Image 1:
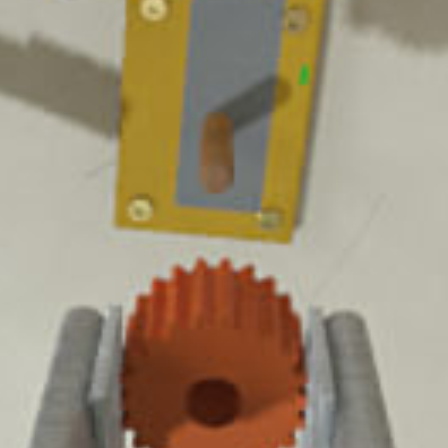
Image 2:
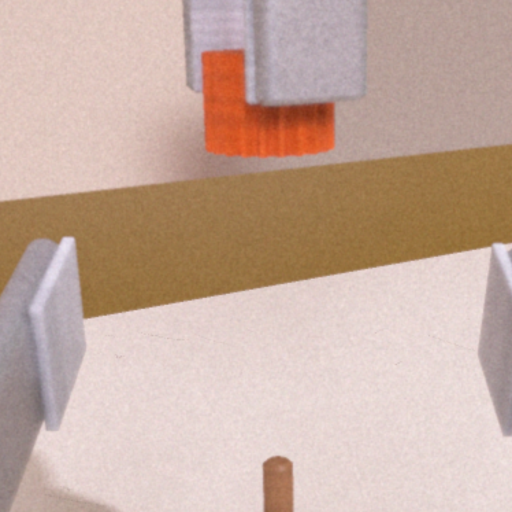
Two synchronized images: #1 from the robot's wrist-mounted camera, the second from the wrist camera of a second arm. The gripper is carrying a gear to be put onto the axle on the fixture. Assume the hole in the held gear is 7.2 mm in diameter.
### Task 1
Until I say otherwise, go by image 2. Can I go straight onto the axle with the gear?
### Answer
Yes. It's lined up and straight, so push it straight on.
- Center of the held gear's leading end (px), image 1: (214, 339)
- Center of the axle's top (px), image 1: (216, 178)
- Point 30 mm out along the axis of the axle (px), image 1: (215, 242)
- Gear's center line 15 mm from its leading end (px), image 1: (213, 395)
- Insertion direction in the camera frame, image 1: [-0.01, -0.51, 0.86]
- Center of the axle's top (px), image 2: (277, 461)
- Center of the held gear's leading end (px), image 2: (270, 147)
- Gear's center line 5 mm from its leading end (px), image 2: (269, 120)
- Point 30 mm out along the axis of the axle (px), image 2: (274, 321)
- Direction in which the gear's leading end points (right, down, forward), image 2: [0.01, 0.95, 0.32]
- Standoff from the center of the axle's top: 63.5 mm
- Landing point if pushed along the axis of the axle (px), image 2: (277, 461)
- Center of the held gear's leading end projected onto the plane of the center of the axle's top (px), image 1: (216, 178)
